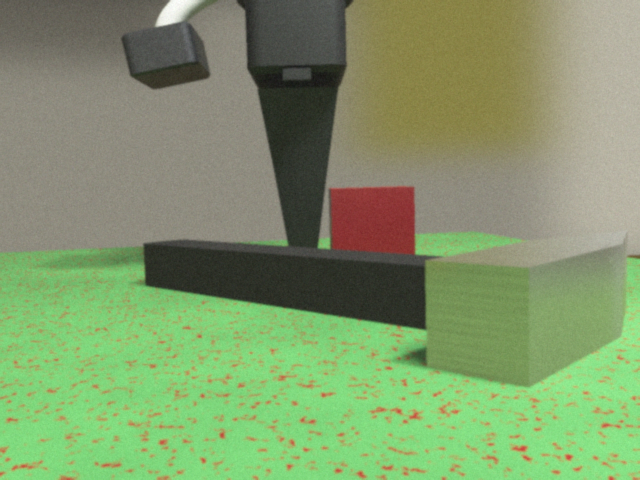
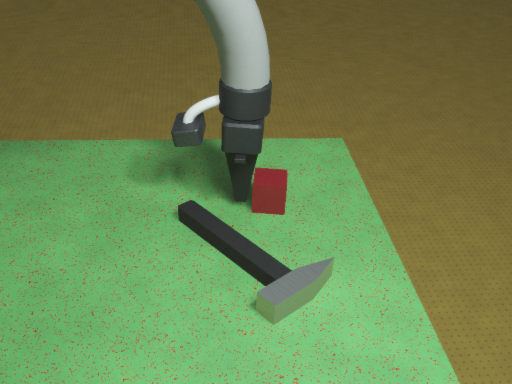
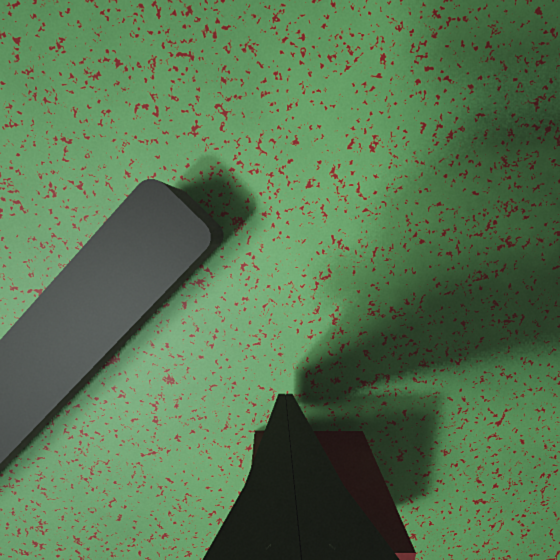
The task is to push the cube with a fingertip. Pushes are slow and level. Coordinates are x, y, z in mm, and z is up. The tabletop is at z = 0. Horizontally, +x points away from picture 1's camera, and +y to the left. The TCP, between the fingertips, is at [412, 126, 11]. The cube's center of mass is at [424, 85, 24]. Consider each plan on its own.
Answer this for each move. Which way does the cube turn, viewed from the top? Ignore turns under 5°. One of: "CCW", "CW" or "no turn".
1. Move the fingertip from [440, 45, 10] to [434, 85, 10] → CCW
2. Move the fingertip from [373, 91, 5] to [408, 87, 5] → no turn
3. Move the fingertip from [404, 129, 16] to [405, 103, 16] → CCW
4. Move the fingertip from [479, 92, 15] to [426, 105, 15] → CCW
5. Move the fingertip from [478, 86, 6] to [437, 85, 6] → no turn
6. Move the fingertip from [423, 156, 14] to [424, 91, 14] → no turn
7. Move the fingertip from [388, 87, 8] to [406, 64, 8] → CCW
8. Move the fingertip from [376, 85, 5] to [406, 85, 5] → no turn
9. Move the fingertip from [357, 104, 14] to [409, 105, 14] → CW
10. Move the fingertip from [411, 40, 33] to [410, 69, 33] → CW
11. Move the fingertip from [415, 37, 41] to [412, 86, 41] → CW
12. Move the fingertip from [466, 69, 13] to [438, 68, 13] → CW
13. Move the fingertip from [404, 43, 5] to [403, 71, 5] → CW
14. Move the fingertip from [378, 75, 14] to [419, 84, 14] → no turn
